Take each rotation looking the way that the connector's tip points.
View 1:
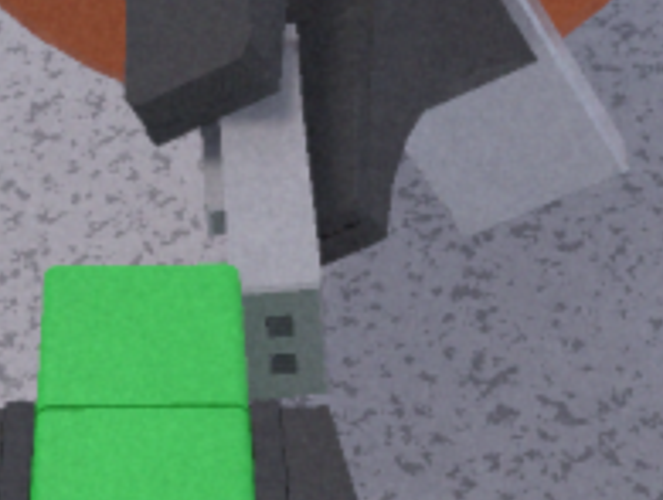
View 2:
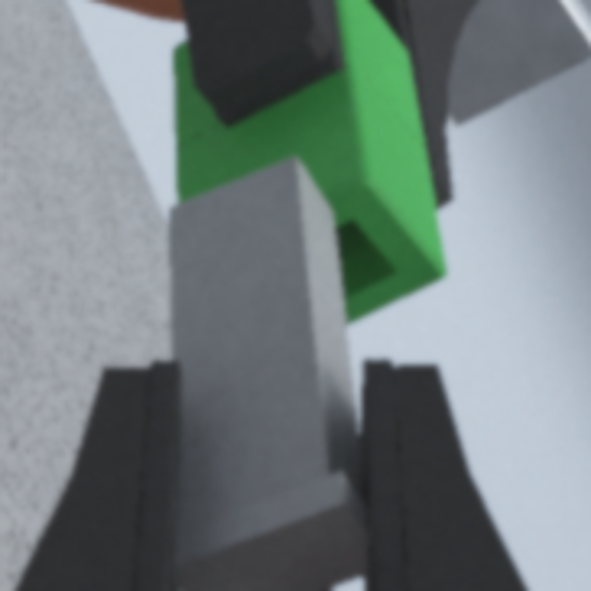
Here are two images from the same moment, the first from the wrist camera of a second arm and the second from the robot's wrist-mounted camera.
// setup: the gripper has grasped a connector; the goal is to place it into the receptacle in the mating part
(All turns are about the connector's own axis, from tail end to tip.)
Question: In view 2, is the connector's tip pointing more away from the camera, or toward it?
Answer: away
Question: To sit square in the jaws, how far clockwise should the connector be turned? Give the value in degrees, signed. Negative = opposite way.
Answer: 26
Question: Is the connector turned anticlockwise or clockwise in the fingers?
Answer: anticlockwise
